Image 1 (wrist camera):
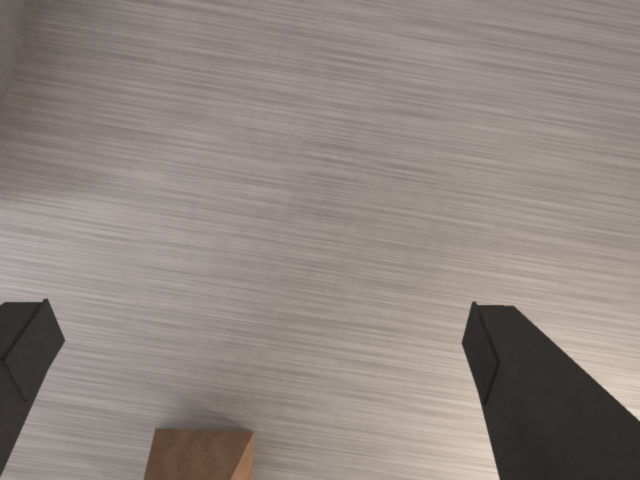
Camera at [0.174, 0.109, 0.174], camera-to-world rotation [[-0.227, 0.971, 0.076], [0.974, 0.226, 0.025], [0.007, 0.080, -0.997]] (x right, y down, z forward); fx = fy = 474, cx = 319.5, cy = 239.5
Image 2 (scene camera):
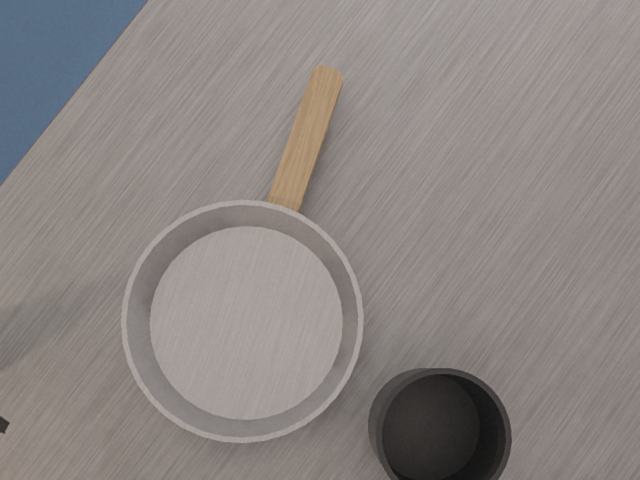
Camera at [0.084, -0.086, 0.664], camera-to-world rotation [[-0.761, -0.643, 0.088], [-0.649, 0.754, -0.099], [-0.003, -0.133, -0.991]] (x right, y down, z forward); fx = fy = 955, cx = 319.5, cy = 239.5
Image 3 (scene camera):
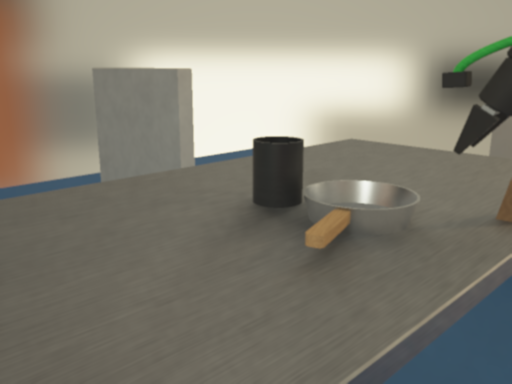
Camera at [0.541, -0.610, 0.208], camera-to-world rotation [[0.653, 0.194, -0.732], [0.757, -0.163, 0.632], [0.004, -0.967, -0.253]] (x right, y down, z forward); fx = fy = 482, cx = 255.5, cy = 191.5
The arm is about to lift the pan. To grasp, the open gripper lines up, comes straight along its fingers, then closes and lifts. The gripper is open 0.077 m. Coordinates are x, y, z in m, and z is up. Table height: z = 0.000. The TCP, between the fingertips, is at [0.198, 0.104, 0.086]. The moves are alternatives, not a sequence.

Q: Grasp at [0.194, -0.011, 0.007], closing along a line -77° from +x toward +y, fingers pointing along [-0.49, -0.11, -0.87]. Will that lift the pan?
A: No.

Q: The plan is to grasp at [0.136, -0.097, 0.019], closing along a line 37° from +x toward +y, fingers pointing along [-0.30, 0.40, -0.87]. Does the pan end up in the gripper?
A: No.

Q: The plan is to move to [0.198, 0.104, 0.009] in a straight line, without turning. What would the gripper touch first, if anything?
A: Nothing
